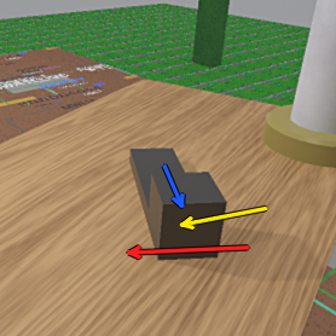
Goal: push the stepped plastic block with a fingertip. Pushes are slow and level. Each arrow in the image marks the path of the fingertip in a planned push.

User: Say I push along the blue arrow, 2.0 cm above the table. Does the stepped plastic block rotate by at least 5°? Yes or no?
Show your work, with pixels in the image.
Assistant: The push goes from (164, 166) to (181, 205).
In the image, it goes mostly down.
The center of mass is at (172, 198). Projected to the push's height, it's at (174, 187).
The push's line passes through the center of mass.
Pushing down, through the center of mass, slides it with almost no turn.
Answer: No
